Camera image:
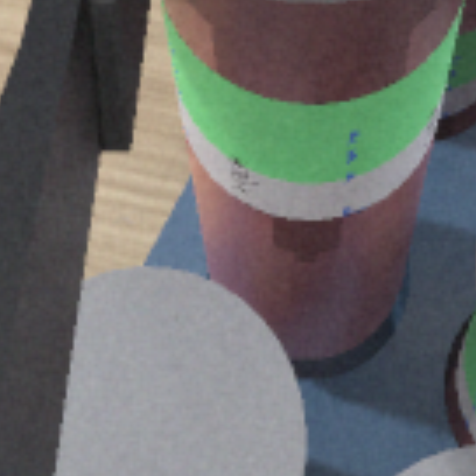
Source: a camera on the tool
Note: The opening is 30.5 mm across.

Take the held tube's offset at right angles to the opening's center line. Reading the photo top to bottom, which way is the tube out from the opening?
Toward the bottom
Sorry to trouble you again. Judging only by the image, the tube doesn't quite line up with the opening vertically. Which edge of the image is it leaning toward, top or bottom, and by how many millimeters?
Bottom, 2.0 mm
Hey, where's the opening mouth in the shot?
(309, 271)
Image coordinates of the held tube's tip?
(306, 257)
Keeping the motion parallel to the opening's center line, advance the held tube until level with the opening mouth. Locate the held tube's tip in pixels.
(306, 284)
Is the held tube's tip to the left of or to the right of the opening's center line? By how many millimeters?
0.4 mm left
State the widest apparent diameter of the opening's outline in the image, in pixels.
210
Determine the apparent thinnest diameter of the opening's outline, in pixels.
202
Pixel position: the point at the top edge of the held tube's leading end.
(306, 169)
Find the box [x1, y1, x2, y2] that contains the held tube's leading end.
[218, 169, 394, 350]
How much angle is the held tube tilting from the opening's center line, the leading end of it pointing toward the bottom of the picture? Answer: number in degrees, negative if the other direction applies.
0
